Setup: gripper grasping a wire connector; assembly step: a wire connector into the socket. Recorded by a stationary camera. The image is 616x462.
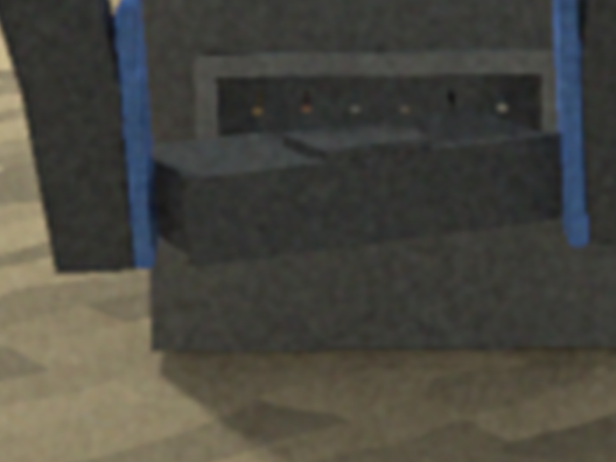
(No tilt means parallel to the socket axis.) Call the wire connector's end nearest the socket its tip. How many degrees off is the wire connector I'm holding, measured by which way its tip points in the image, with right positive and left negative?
-18°
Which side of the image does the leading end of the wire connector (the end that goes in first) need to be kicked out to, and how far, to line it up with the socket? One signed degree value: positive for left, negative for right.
-18°
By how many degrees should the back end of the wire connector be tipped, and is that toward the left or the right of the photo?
18°, toward the left.
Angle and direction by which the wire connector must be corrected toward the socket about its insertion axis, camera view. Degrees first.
3° clockwise
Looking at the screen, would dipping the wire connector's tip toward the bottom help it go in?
No
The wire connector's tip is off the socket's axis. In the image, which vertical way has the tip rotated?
Down
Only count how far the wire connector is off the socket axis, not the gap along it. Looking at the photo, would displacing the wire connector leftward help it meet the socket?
No
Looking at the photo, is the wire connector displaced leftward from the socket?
Yes
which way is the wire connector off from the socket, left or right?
left
